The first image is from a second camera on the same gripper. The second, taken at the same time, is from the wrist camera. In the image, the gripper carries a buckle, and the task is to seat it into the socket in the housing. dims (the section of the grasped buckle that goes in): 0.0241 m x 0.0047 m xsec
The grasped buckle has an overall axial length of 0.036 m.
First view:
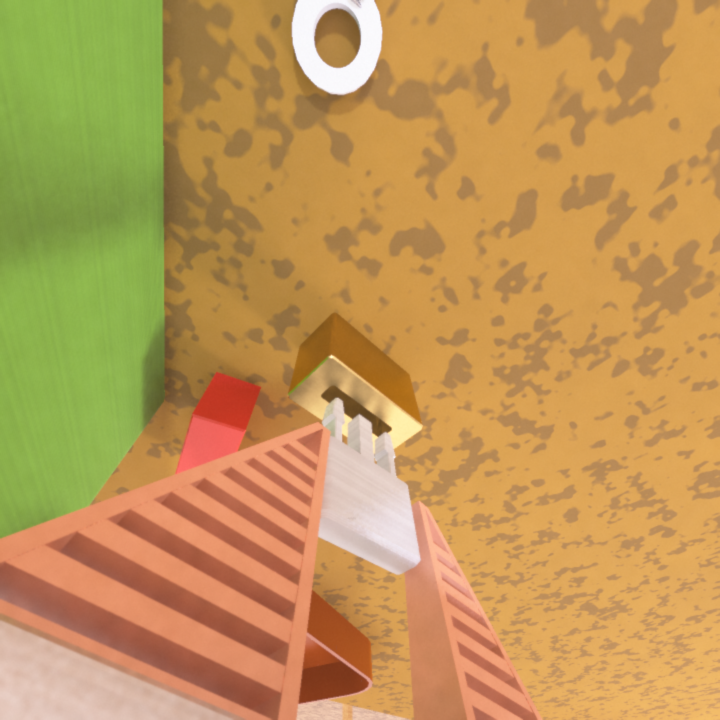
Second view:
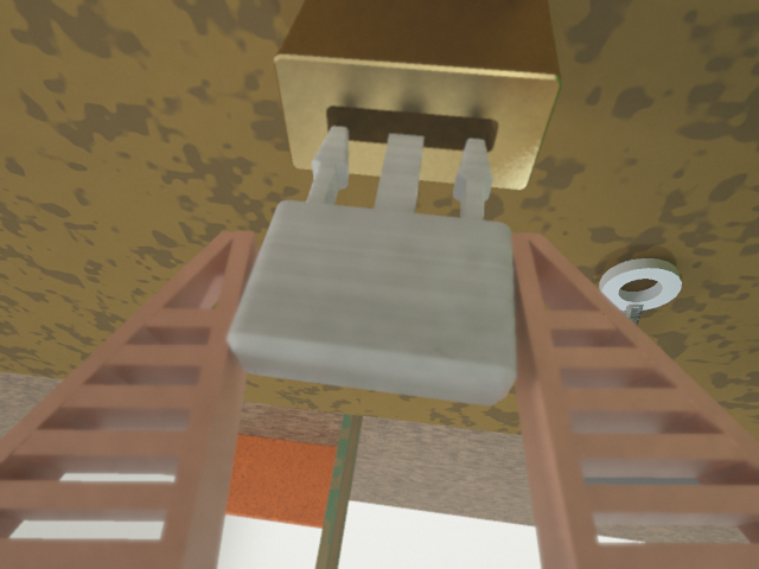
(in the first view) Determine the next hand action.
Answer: It's lined up and straight, so guide it straight in.
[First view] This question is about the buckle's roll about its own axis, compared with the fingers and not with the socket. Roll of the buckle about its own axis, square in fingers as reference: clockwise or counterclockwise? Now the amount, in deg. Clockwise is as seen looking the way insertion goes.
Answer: 0°
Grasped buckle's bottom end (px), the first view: [359, 421]
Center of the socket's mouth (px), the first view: [357, 413]
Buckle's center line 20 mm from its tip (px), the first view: [361, 479]
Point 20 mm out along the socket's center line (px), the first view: [359, 466]
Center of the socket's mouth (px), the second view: [410, 129]
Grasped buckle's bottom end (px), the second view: [406, 147]
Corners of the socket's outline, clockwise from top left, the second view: [325, 104], [500, 119], [492, 153], [328, 139]
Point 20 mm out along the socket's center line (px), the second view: [394, 227]
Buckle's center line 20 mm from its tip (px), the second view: [388, 252]
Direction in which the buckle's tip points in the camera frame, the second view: [0.14, -0.80, 0.59]
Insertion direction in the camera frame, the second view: [0.13, -0.79, 0.59]
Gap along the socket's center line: 0.38 cm
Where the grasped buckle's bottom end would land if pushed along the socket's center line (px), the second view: [408, 131]
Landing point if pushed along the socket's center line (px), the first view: [359, 413]
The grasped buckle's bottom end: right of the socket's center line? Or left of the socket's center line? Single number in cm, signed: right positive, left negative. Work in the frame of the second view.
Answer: -0.02
